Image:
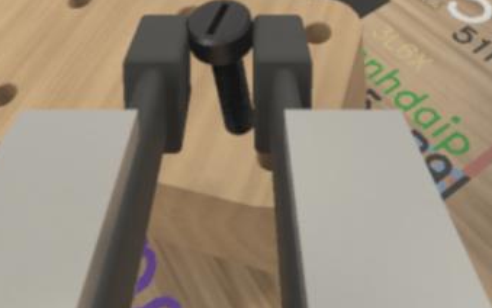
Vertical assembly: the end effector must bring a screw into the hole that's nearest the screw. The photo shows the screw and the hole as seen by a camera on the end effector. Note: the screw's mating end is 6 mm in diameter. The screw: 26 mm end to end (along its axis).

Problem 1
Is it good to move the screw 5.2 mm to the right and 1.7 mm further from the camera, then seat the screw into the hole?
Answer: Yes. It's already straight, so go ahead.
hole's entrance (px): (273, 154)
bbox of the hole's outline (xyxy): [256, 139, 291, 170]
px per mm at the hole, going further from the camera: 4.3
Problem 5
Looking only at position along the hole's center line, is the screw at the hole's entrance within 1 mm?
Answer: no
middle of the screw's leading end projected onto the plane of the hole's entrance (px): (250, 167)
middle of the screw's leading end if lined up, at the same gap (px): (264, 110)
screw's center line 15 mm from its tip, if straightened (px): (226, 68)
